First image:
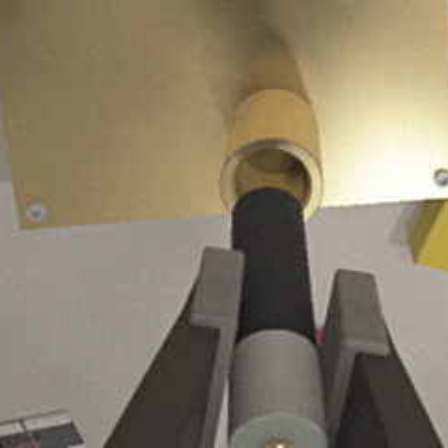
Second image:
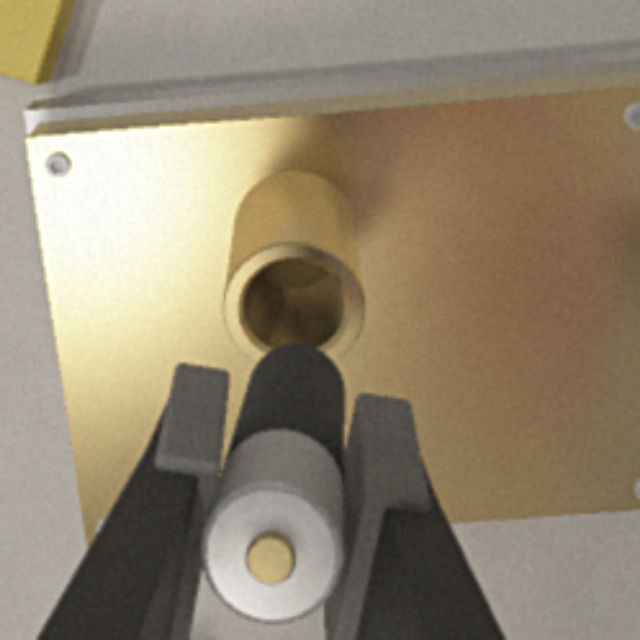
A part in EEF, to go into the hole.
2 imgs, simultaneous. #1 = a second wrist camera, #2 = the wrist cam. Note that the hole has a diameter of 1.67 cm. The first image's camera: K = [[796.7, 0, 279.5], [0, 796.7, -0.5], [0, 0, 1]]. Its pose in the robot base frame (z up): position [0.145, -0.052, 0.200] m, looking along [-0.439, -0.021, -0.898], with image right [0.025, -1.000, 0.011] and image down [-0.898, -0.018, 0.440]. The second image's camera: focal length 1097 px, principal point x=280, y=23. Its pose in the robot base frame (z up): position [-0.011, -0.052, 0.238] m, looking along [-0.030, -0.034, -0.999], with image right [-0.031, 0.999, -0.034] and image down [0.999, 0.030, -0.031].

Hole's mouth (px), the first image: x=271, y=186
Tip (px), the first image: x=267, y=214
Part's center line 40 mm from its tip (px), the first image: x=274, y=389
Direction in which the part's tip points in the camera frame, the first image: [-0.04, -0.42, 0.91]
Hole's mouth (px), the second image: x=294, y=309
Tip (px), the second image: x=296, y=392
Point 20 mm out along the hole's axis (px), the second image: x=294, y=373
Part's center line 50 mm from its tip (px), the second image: x=271, y=554
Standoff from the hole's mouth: 19.4 mm
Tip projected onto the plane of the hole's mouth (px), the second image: x=296, y=327
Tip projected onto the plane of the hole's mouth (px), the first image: x=269, y=173
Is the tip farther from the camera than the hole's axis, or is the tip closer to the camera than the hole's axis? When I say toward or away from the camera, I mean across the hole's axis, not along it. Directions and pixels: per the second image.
Farther
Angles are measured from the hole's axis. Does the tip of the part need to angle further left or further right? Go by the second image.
Further left
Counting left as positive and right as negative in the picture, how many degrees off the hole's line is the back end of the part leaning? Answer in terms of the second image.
3°
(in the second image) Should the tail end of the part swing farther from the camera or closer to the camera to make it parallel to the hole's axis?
Farther
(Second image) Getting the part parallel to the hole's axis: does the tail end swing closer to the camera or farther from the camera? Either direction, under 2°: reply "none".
Farther
